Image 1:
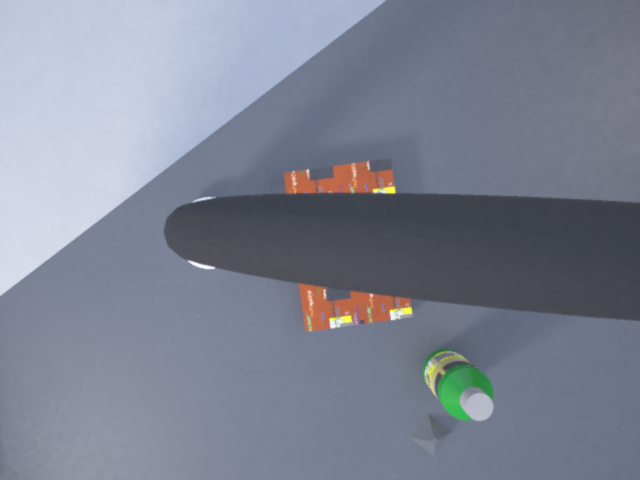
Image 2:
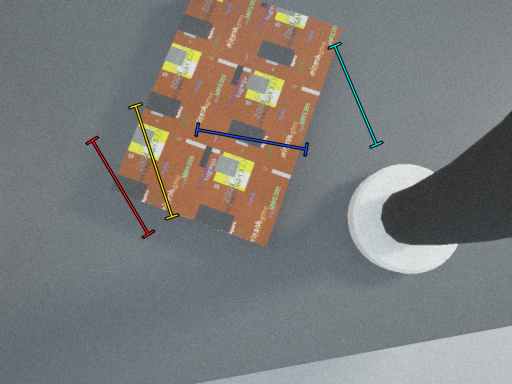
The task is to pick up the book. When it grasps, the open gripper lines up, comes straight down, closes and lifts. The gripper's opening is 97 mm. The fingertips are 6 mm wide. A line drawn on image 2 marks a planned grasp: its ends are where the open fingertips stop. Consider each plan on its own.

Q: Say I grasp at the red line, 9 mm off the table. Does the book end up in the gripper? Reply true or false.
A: false

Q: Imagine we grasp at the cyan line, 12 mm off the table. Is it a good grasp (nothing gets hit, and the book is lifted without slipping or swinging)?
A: No.
